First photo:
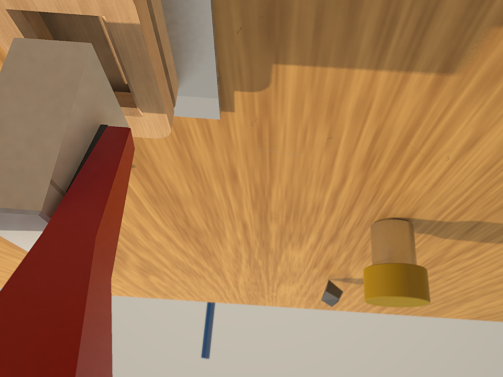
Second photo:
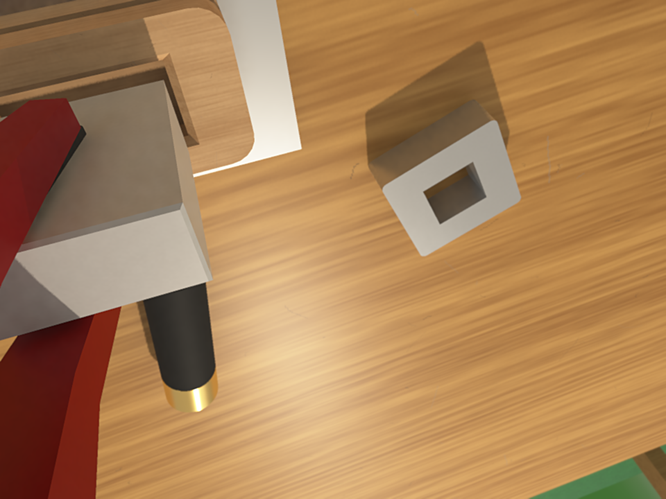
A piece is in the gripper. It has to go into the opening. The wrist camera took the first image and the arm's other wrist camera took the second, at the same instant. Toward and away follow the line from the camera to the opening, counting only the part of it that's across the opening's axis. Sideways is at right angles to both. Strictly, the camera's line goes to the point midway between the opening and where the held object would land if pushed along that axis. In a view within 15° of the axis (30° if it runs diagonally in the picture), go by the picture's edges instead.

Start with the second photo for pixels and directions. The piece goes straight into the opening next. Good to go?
Yes. It's lined up and straight, so guide it straight in.

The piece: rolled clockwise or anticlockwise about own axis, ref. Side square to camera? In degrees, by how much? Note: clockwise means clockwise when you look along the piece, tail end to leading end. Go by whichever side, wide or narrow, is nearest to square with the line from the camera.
24.1 degrees anticlockwise
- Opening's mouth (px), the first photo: (85, 72)
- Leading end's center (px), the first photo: (81, 87)
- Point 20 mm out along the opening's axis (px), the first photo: (68, 131)
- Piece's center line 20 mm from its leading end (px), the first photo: (62, 149)
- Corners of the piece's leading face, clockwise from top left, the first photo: (19, 37), (90, 43), (127, 125), (74, 121)
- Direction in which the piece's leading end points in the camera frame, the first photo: [0.07, -0.91, 0.41]
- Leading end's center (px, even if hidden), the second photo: (91, 137)
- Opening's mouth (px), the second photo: (91, 124)
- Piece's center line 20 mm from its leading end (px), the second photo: (89, 190)
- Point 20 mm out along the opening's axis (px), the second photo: (90, 174)
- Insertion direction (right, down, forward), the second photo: [-0.29, -0.66, 0.69]
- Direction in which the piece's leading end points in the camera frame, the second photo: [-0.28, -0.66, 0.69]
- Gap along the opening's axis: 5.5 mm
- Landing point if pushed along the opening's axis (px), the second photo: (92, 124)
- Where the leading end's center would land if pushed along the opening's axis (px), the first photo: (85, 72)
